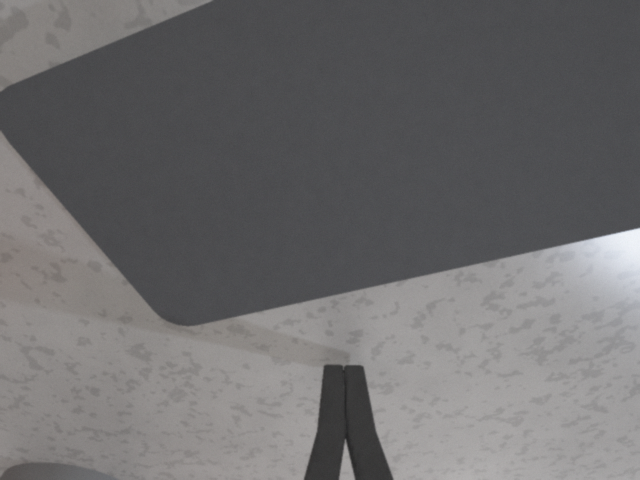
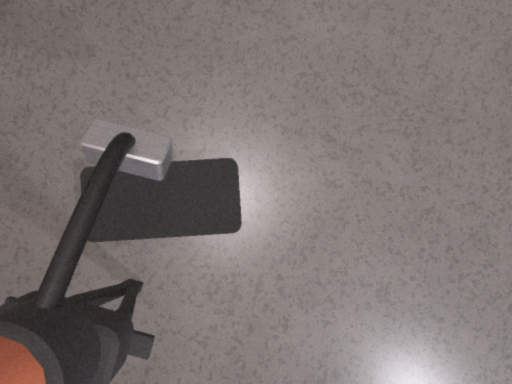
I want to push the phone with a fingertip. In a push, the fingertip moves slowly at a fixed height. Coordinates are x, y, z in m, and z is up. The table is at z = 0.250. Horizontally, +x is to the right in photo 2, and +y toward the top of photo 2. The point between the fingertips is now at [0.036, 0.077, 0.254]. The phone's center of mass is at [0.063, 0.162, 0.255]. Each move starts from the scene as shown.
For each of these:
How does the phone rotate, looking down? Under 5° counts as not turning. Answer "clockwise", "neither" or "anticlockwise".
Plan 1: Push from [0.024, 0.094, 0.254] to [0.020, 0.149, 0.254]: clockwise
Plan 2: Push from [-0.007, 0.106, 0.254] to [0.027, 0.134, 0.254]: clockwise
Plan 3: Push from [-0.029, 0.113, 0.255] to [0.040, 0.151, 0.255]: neither
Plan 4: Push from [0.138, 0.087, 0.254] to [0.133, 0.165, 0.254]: anticlockwise
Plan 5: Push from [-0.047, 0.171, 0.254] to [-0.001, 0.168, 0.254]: neither
